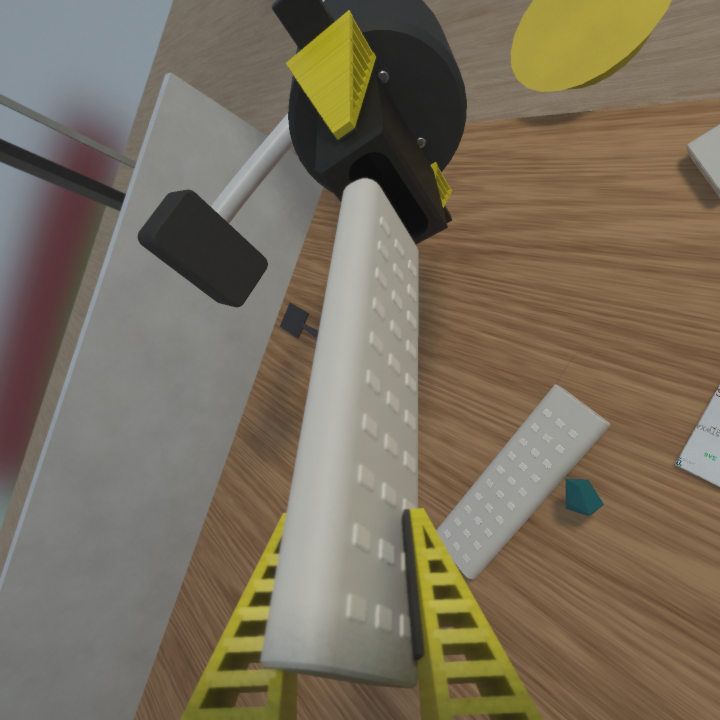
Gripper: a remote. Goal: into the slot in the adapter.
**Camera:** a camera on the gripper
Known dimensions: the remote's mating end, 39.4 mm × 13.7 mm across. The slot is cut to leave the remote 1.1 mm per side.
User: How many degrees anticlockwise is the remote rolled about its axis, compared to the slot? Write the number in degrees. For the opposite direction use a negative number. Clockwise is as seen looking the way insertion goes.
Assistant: -3
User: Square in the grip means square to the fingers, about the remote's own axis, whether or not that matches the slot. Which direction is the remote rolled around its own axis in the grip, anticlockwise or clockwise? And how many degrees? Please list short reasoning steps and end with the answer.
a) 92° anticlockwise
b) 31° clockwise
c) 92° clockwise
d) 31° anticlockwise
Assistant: Across its tip, its midline runs from (368, 231) to (397, 218)
Square in the fingers, that would run from (365, 224) to (399, 225)
So it's rolled about 31° anticlockwise
So: d
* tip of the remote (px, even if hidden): (382, 225)
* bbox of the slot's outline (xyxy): [348, 152, 428, 241]
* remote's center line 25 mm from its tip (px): (378, 271)
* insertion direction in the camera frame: [-0.03, -0.79, 0.61]
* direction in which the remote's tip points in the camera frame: [0.08, -0.79, 0.60]
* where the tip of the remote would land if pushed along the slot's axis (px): (380, 201)
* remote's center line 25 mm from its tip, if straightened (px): (387, 271)
